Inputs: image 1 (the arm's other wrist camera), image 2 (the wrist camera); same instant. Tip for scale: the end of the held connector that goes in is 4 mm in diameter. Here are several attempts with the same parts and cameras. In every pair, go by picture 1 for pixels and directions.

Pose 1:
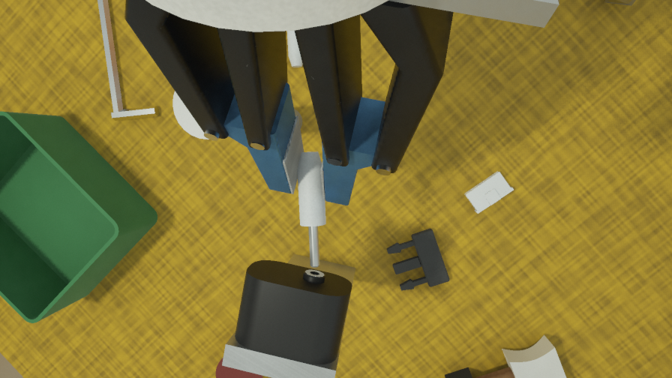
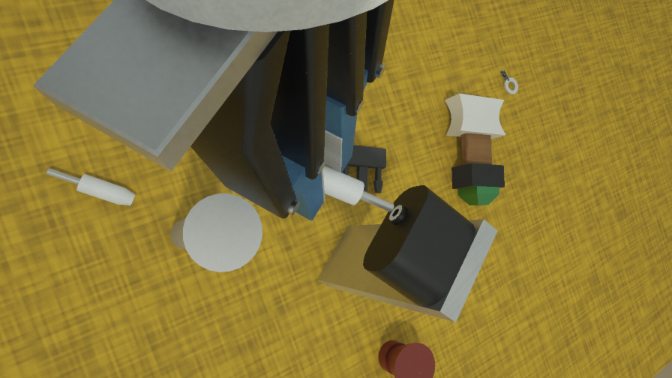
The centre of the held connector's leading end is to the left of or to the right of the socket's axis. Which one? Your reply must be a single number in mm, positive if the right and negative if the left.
-0.4
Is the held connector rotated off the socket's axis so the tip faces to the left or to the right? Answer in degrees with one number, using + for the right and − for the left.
14
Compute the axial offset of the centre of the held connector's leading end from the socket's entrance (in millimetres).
3.8 mm

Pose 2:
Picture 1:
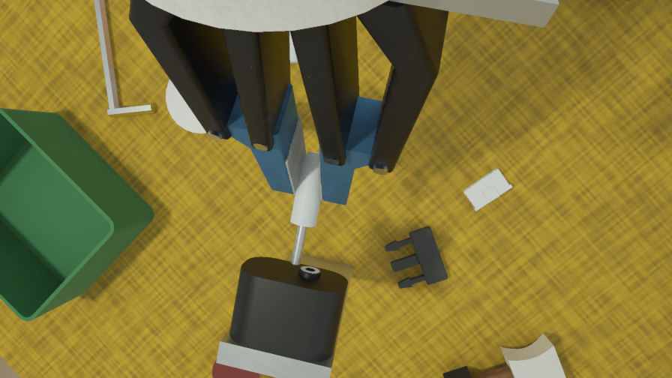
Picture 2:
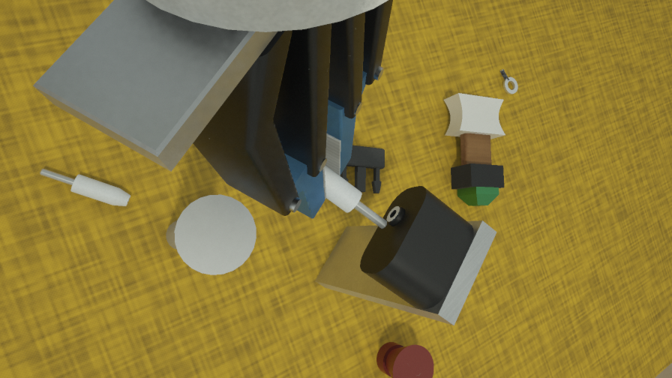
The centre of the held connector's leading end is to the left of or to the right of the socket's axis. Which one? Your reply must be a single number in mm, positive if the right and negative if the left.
-6.7
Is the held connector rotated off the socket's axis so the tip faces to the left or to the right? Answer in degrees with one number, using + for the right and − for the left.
0
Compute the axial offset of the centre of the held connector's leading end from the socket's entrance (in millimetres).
0.9 mm

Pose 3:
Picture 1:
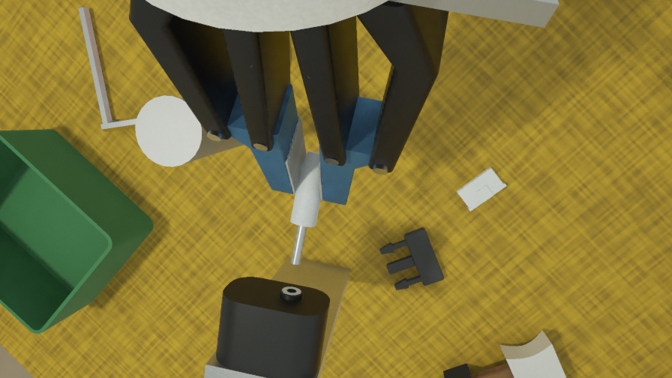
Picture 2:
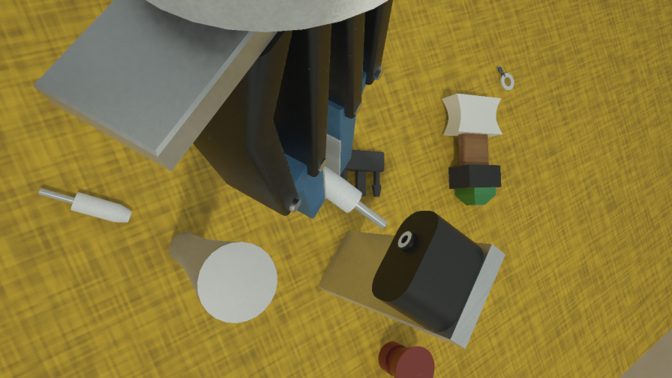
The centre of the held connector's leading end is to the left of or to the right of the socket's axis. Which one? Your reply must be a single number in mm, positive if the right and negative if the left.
0.0
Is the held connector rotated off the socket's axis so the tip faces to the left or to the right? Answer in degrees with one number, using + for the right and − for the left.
-3
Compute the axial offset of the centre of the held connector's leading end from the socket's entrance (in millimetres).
12.0 mm

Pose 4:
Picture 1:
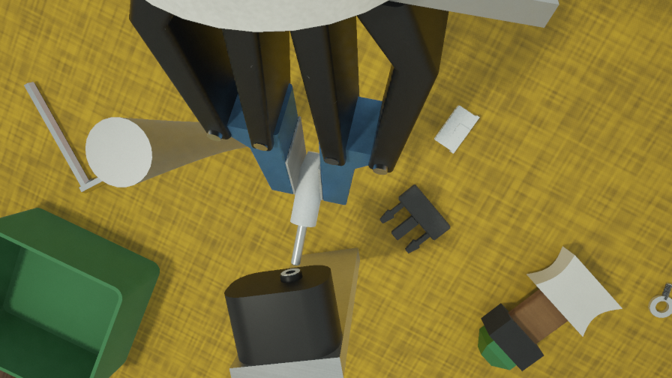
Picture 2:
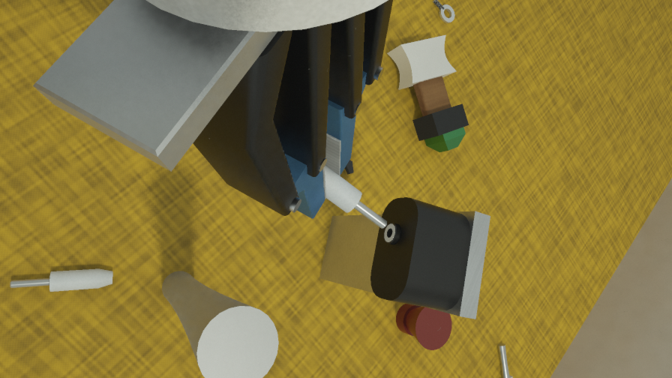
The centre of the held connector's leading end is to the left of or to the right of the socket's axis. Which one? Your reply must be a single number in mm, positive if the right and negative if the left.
2.6
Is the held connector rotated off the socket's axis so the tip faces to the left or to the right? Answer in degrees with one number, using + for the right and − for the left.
-21
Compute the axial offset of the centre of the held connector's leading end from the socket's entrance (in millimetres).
3.1 mm
